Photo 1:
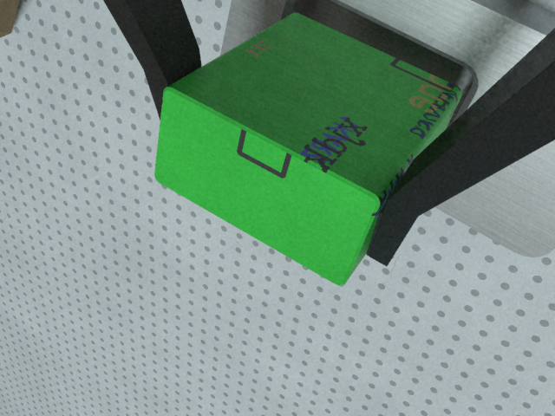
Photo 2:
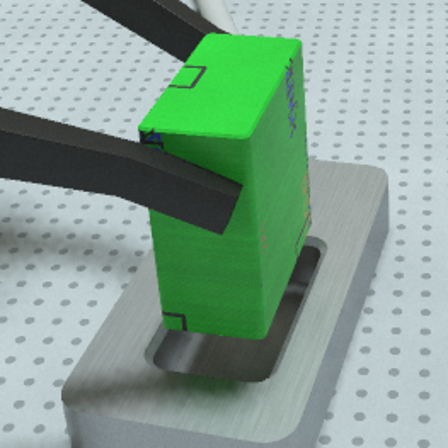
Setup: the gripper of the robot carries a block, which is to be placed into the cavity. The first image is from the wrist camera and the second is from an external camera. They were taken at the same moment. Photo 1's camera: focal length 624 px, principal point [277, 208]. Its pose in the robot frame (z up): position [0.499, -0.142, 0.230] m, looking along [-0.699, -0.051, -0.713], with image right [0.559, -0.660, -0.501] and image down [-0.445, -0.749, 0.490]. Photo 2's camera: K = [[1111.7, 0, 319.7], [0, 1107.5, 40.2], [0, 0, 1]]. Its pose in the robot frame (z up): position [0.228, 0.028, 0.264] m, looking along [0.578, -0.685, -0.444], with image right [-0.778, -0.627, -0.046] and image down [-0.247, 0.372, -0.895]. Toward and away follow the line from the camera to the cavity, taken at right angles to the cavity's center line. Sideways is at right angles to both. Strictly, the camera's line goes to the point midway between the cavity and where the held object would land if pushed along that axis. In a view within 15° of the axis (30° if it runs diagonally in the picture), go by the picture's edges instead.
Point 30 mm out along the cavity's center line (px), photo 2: [232, 206]
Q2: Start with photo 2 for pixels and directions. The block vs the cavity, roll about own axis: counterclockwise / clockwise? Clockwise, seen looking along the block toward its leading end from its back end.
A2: Counterclockwise
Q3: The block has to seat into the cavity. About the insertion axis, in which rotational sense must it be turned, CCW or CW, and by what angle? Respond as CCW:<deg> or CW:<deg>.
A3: CW:2
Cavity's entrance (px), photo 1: [363, 78]
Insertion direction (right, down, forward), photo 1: [0.50, -0.49, 0.71]
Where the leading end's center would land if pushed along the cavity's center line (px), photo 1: [370, 81]
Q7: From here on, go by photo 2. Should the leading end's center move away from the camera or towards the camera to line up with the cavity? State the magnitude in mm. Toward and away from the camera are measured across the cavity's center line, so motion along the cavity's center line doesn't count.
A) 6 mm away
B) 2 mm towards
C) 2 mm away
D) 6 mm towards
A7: B
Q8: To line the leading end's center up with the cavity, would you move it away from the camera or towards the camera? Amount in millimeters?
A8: 2 mm towards
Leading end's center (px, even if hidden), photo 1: [360, 90]
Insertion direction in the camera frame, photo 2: [0.05, 0.90, 0.44]
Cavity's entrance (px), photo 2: [241, 297]
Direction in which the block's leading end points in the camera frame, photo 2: [0.04, 0.90, 0.43]
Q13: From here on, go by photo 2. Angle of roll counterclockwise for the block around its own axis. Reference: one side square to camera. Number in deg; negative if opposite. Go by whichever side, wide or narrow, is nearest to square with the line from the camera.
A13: -20
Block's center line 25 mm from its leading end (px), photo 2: [235, 194]
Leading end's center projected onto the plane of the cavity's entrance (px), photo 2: [244, 292]
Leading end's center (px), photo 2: [242, 272]
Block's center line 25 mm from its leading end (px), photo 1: [322, 125]
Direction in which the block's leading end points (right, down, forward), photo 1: [0.49, -0.50, 0.72]
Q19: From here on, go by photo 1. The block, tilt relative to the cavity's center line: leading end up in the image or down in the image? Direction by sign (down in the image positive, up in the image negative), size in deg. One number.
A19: -1
